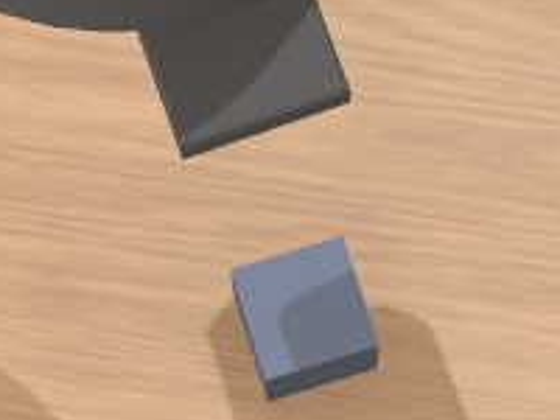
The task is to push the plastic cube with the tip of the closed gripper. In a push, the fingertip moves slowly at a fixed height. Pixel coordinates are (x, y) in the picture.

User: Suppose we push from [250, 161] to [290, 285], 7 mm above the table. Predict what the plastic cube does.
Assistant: It slides along with almost no turn.

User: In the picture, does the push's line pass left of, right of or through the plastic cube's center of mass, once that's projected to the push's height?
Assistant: Through it

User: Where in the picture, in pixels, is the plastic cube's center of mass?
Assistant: [304, 319]

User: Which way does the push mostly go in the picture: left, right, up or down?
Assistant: down
